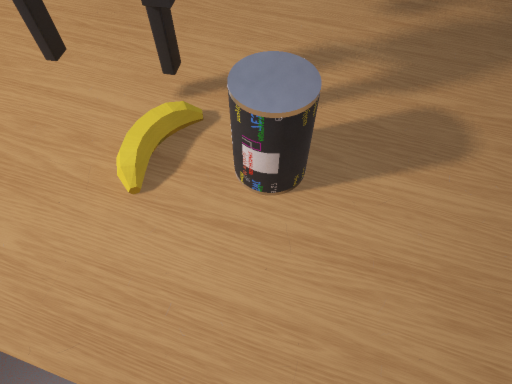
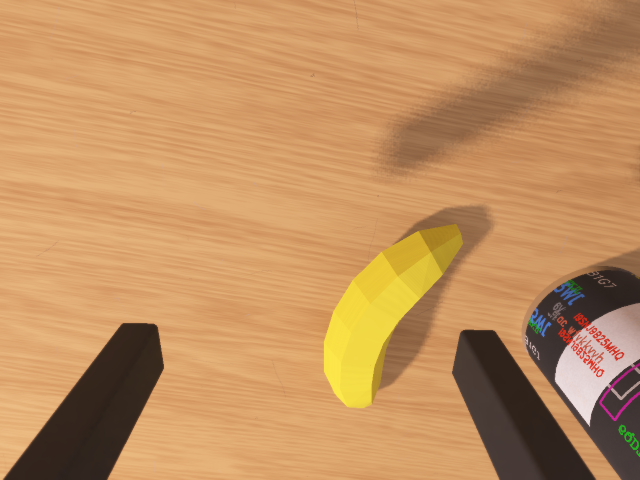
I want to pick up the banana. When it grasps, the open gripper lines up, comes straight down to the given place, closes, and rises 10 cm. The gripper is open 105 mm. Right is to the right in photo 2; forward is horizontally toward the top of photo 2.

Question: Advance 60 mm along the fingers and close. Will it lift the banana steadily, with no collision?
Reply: No
